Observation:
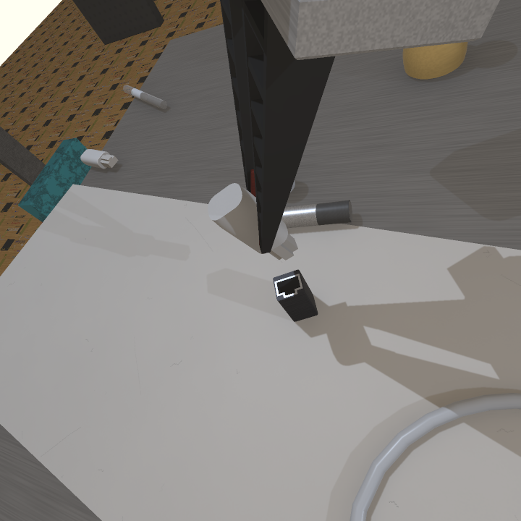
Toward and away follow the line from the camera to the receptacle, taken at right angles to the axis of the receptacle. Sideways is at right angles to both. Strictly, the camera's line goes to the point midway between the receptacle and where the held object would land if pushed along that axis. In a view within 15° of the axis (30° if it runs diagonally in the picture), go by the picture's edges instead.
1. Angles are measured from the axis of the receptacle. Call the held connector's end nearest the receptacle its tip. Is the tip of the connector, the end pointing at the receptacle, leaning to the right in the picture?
Yes
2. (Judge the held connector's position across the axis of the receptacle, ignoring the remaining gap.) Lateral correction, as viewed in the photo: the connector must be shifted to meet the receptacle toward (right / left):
Left
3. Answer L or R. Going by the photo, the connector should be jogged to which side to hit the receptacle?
L
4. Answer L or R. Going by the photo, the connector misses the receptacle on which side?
R
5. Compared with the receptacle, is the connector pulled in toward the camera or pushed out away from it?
Pushed out
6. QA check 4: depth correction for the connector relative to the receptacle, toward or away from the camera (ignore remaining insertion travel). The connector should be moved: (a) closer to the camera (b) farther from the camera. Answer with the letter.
a
